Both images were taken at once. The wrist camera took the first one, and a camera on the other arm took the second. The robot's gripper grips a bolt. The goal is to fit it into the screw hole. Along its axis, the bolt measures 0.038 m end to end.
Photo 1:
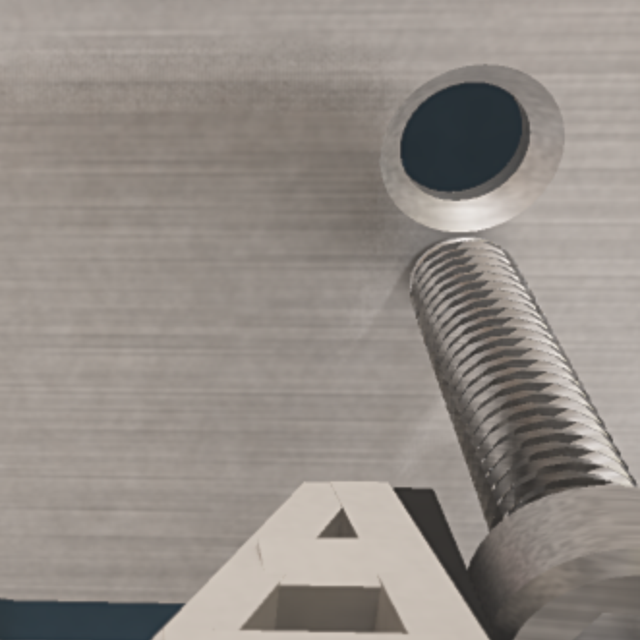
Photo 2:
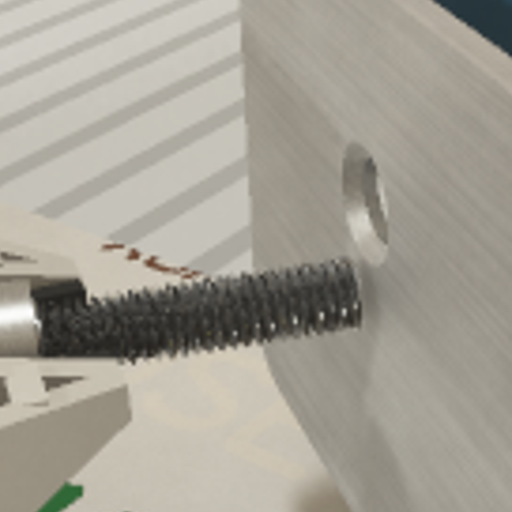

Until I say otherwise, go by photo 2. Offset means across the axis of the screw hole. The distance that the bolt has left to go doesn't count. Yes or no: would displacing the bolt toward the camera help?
Yes
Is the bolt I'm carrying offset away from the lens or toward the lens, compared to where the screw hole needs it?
It's offset away from the lens.
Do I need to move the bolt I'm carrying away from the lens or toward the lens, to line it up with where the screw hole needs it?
I need to move it toward the lens.
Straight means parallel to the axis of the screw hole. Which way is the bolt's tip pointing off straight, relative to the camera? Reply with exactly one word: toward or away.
toward
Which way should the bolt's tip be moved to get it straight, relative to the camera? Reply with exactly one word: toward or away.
away
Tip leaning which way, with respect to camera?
Toward the camera.
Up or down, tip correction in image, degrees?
Up 3°
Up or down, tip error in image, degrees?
Down 3°
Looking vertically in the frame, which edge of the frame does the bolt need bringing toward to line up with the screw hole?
The top edge
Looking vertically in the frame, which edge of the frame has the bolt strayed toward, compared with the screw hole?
The bottom edge
